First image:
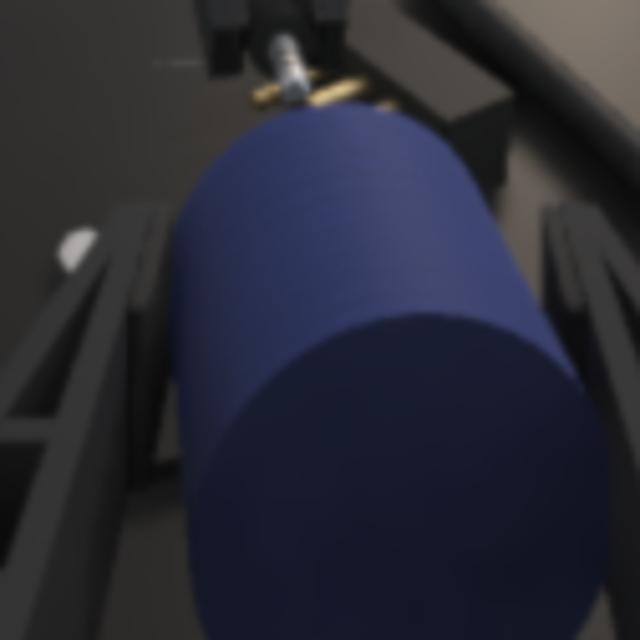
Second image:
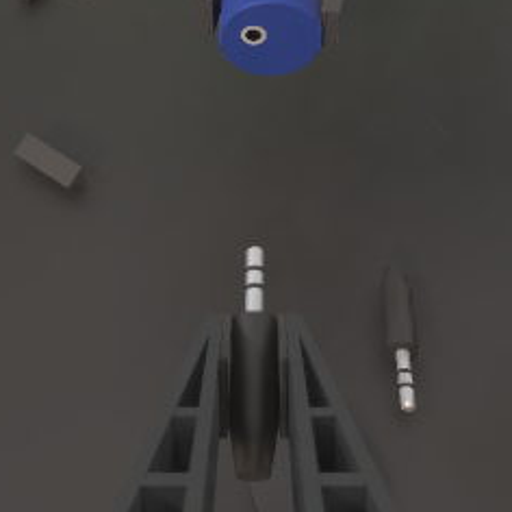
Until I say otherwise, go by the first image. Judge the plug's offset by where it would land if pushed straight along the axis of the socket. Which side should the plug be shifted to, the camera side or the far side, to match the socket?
The camera side, 9.0 mm.
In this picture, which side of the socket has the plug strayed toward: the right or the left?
It has strayed toward the left.
